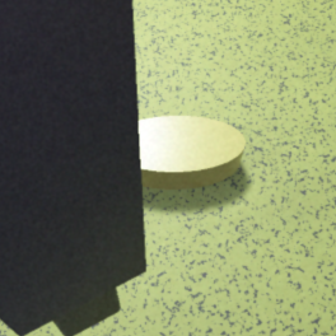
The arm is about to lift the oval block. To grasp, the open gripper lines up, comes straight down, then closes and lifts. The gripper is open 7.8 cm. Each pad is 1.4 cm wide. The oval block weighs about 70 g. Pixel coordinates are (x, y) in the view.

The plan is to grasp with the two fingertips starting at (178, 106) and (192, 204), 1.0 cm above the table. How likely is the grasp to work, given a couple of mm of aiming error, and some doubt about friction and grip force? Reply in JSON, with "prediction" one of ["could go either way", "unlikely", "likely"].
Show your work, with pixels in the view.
Way in: clear.
The fingers overlap it by 1.5 cm from their tips.
Width at the pads: 4.2 cm
Once gripped, the pads press on it head-on.
Weight: about 70 g
Center of mass: (175, 152), 0.6 cm horizontally from the middle of where it's gripped
The pads can hold that.
Answer: {"prediction": "likely"}
